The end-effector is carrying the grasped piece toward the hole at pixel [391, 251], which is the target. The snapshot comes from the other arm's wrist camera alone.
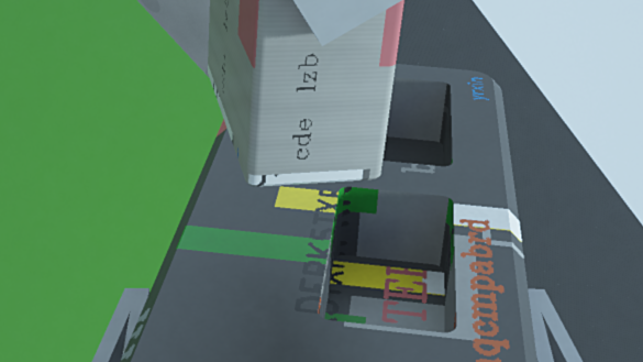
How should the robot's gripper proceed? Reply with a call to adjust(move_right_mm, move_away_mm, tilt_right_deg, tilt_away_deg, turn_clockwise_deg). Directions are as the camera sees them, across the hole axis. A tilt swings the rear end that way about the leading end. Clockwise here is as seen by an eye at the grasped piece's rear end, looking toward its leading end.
adjust(12.7, 0.4, -2, 0, 21)

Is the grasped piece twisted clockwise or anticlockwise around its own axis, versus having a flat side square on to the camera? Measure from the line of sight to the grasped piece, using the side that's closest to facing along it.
Anticlockwise
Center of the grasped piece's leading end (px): [286, 122]
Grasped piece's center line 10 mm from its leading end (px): [293, 36]
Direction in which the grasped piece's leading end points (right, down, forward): [-0.08, 0.87, 0.48]
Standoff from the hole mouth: 16 mm
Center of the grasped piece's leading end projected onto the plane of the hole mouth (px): [281, 245]
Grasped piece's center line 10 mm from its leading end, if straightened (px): [289, 35]
